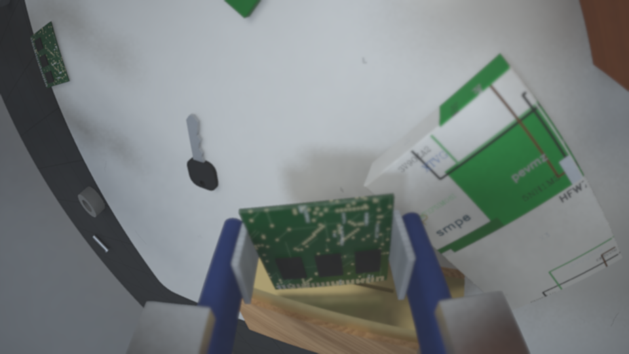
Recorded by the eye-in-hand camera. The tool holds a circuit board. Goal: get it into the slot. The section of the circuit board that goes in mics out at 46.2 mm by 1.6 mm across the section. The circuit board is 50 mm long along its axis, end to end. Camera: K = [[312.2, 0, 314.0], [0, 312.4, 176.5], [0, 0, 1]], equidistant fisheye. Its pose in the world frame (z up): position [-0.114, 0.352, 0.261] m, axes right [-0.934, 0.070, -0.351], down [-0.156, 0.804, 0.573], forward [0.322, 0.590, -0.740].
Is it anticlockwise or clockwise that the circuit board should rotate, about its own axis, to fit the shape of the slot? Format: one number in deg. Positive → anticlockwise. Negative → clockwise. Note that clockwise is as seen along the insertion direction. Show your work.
Across its leading end, its midline runs from (276, 288) to (385, 278)
Matched to the slot, that would run from (280, 271) to (384, 296)
So it's rolled about 21° anticlockwise
Answer: -21

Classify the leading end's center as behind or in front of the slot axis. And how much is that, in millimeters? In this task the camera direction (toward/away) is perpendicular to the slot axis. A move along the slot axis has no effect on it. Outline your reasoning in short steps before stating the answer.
Leading end at (330, 284), slot at (340, 279)
Gap along the axis ≈ 4.1 mm
Pushed straight in, it lands at (330, 290)
Its miss has a component of 10.3 px toward the viewer
Scale that way ≈ 1.92 px/mm
Offset = 10.3 / 1.92 = 5.4 mm
Answer: In front, 5.4 mm

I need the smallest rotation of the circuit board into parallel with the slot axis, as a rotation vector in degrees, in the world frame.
[7, 0, -1]

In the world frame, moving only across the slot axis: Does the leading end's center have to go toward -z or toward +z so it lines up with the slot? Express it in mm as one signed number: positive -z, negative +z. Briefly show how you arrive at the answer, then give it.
Move to the right ≈ 4.3 mm, along [-0.94, 0.00, -0.34]
Move away from the viewer ≈ 5.4 mm, along [0.34, 0.00, -0.94]
z: 4.3 × -0.34 + 5.4 × -0.94 = -6.5 mm
Answer: 6.5

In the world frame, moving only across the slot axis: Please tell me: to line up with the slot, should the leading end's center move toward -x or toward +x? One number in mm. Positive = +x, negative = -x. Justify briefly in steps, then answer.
Move to the right ≈ 4.3 mm, along [-0.94, 0.00, -0.34]
Move away from the viewer ≈ 5.4 mm, along [0.34, 0.00, -0.94]
x: 4.3 × -0.94 + 5.4 × 0.34 = -2.2 mm
Answer: -2.2

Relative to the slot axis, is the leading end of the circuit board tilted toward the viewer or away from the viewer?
Away

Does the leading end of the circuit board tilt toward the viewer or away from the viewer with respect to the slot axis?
Away

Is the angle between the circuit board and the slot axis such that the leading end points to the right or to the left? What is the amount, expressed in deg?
Right, 3°

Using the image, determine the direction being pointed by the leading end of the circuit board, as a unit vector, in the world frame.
[-0.02, 0.99, -0.11]

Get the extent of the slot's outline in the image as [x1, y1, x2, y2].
[290, 264, 394, 293]

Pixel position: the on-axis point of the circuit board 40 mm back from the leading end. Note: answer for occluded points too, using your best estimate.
(318, 224)

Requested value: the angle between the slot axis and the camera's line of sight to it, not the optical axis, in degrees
35°

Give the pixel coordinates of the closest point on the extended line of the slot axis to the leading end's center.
(340, 273)
